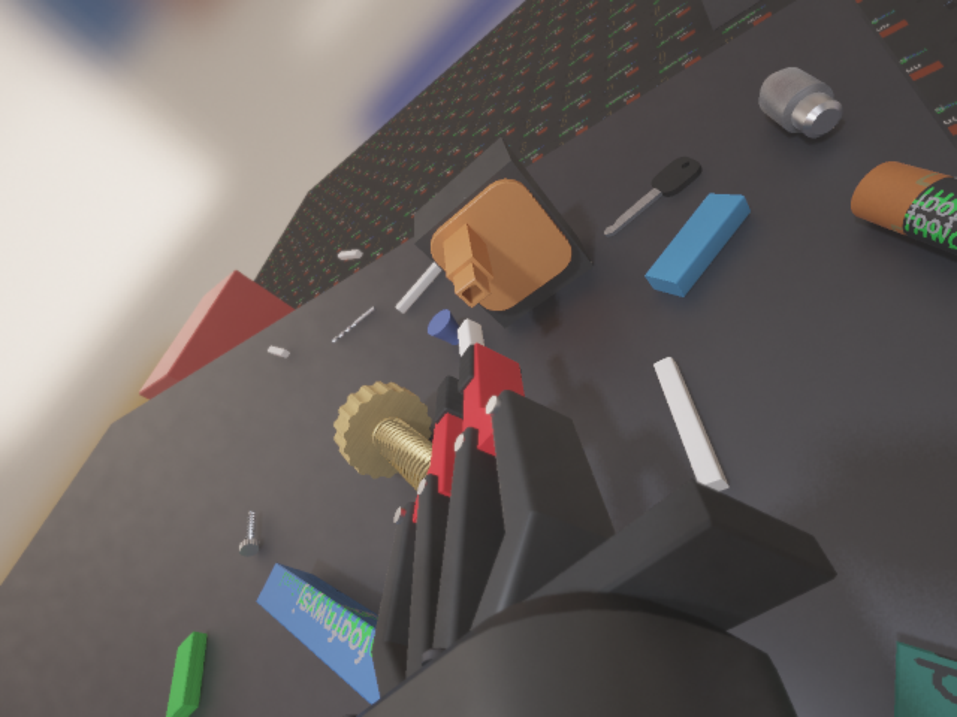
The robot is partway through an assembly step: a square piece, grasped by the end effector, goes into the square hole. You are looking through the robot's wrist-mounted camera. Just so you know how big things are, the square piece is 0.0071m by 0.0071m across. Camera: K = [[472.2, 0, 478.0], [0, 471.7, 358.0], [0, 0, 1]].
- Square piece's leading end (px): (469, 328)
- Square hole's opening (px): (473, 293)
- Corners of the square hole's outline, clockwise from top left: (460, 293), (474, 283), (485, 294), (472, 304)
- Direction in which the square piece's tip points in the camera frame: [-0.10, -0.66, 0.75]
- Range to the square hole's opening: 19.5 cm
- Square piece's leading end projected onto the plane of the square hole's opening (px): (465, 299)
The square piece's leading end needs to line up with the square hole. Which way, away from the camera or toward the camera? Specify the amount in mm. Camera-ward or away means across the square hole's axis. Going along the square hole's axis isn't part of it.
2.0 mm toward
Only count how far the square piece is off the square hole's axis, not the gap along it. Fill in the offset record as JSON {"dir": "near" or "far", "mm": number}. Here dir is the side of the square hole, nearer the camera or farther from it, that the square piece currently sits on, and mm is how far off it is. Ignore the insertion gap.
{"dir": "far", "mm": 2.0}
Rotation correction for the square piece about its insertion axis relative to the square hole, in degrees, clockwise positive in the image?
+19
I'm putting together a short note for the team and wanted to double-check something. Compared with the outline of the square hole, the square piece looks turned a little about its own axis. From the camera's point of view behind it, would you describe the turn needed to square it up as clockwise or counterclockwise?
Clockwise
